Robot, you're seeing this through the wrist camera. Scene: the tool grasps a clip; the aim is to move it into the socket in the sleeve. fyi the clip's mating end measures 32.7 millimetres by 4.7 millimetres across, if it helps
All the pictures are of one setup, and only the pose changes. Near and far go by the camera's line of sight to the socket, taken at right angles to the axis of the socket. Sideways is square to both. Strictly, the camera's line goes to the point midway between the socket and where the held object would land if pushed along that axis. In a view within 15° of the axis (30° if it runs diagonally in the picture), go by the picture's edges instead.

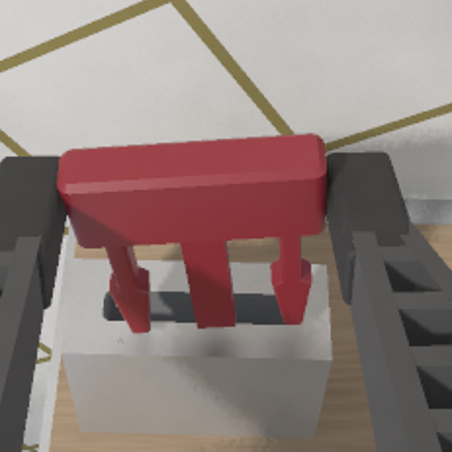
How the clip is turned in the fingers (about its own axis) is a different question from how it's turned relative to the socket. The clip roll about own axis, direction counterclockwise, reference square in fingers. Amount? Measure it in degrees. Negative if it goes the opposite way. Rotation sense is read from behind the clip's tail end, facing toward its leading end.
0
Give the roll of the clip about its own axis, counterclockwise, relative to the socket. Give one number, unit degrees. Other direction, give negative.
2
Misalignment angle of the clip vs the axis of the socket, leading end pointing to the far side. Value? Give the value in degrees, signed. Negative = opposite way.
1
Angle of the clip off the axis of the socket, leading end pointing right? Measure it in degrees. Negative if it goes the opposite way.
5
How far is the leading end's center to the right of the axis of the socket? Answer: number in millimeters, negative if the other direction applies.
3.2
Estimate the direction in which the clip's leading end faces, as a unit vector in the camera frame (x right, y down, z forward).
[0.08, 0.62, 0.78]
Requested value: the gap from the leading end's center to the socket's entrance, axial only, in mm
5.6 mm

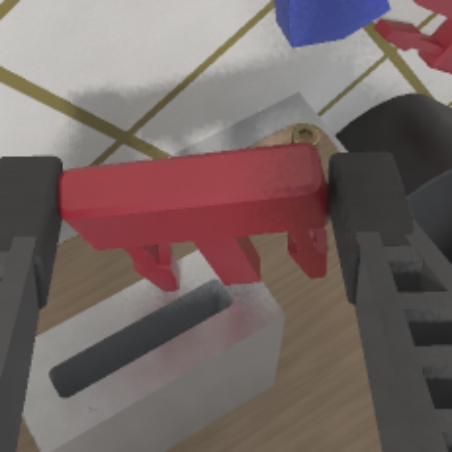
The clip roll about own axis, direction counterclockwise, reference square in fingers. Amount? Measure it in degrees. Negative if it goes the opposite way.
1
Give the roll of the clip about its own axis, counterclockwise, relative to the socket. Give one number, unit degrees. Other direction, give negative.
-30
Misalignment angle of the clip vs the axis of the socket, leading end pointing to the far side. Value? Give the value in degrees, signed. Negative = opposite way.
9
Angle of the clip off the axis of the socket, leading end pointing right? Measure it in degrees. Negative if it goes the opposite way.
12
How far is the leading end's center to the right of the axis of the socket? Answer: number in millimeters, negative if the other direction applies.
17.8
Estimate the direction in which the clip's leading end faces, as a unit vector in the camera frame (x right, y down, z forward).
[0.20, 0.41, 0.89]
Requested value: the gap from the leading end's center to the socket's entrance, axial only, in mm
3.6 mm

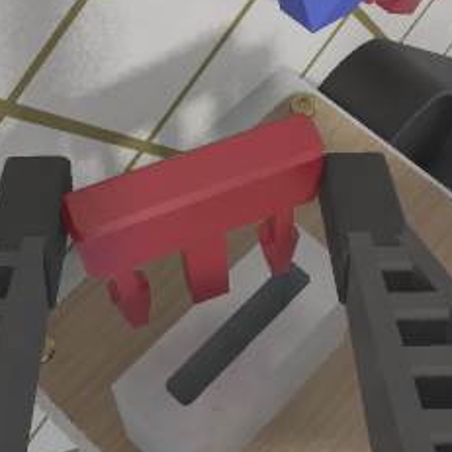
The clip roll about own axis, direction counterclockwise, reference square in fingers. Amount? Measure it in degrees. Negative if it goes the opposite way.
20
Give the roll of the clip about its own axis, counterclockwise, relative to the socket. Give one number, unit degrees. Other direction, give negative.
-25
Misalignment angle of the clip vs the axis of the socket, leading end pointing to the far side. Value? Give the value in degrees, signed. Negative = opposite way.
3
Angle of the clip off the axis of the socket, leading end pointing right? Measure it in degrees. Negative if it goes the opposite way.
1
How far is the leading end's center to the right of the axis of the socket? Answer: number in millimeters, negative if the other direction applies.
-5.7
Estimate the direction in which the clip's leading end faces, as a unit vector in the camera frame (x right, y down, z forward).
[0.04, 0.49, 0.87]
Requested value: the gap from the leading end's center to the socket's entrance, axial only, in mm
11.9 mm

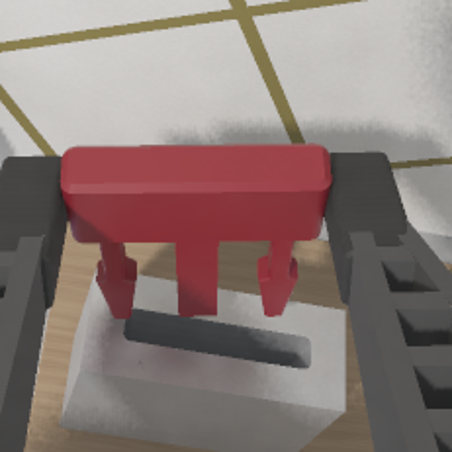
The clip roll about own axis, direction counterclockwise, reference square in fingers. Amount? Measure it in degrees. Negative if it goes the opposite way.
0
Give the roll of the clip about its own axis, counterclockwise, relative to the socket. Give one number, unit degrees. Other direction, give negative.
6
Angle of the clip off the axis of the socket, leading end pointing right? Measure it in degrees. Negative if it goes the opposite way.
12
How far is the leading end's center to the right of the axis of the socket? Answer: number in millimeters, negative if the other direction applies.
-6.4
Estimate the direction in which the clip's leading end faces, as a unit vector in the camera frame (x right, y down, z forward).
[-0.01, 0.57, 0.82]
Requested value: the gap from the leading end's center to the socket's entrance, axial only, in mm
5.7 mm

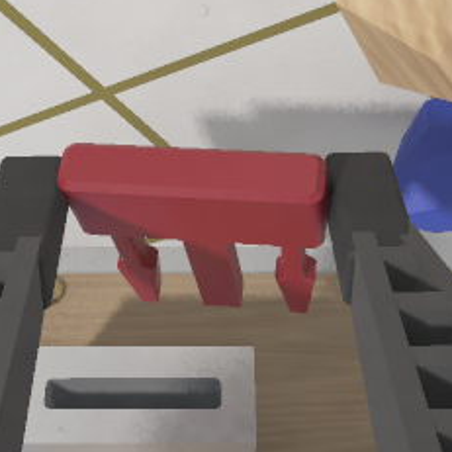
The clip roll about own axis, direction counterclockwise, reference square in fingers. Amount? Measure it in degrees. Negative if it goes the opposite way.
-8
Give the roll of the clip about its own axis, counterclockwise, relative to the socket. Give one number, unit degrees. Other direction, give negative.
-7
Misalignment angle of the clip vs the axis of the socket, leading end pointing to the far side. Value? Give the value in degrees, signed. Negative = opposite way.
3
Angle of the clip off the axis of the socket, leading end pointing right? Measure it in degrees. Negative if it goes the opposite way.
7
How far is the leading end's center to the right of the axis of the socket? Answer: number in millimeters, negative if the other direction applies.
17.7
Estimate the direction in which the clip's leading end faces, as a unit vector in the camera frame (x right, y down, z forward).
[0.12, 0.52, 0.85]
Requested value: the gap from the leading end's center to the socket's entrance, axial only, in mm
27.4 mm

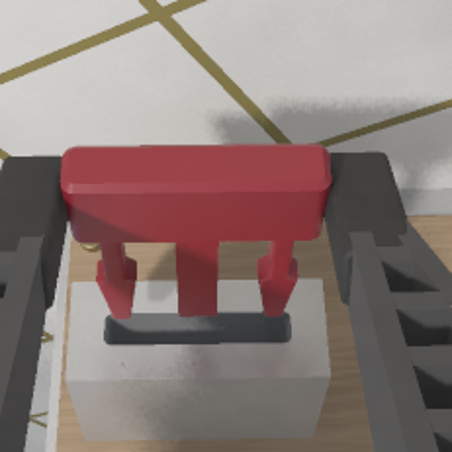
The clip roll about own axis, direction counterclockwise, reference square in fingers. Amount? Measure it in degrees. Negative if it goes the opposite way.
0
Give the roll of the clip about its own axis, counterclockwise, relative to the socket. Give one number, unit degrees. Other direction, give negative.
0
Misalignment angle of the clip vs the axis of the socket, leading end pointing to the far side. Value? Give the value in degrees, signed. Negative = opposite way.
0
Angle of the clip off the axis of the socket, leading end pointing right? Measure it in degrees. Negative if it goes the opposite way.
0
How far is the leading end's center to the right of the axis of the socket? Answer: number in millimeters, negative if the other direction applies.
0.0
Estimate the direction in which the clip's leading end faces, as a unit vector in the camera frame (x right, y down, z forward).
[-0.01, 0.57, 0.82]
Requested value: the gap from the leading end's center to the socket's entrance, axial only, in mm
10.2 mm
